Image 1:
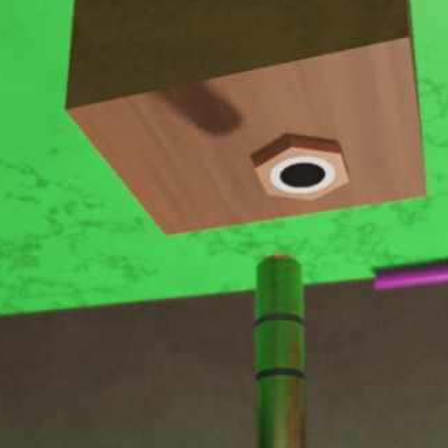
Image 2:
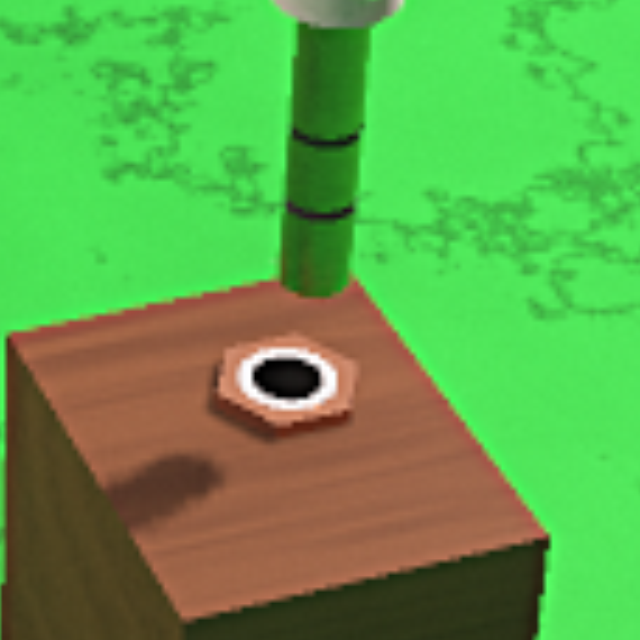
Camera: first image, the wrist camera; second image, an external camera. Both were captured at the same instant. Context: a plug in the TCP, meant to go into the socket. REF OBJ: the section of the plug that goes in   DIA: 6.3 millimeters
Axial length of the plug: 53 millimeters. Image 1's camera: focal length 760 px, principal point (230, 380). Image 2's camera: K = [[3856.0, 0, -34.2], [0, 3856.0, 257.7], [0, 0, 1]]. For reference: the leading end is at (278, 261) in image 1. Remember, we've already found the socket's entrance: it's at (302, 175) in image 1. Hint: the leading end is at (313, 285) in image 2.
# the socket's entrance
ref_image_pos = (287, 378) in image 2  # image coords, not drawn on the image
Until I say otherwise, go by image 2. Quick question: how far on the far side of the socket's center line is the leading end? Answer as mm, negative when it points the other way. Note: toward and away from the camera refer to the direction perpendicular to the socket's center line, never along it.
-3
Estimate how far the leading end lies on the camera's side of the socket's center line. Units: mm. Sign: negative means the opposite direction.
3
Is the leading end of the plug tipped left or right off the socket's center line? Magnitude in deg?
0.0°
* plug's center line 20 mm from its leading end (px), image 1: (280, 401)
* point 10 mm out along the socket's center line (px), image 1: (304, 238)
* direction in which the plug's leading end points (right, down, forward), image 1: [0.01, -0.95, 0.31]
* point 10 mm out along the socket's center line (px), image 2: (294, 288)
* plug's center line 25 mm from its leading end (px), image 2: (332, 43)
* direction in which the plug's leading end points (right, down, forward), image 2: [-0.01, 0.81, 0.58]
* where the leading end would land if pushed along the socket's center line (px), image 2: (303, 402)
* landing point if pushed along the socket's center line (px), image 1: (277, 179)
